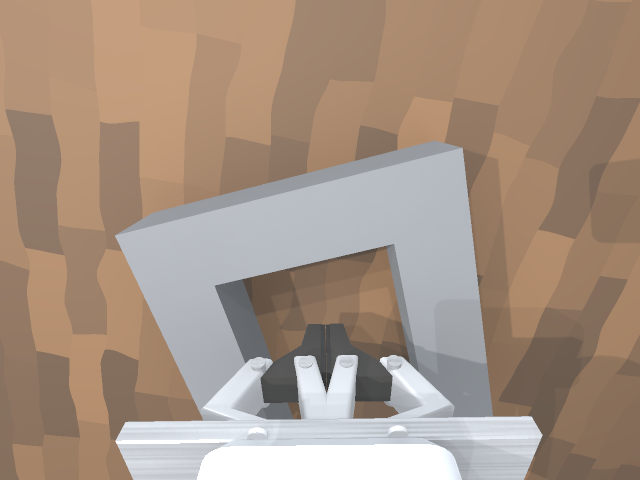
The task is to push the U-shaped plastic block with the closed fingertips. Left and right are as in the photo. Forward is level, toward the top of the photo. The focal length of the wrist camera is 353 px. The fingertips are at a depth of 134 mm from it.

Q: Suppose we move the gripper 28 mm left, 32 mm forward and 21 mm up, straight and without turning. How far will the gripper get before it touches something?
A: All the way

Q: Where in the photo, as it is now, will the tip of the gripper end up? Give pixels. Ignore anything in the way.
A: (232, 284)

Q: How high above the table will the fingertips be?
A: 35 mm

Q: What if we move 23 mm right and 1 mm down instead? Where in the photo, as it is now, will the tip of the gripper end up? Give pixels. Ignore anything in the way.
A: (385, 334)

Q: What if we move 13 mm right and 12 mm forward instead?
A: (359, 308)
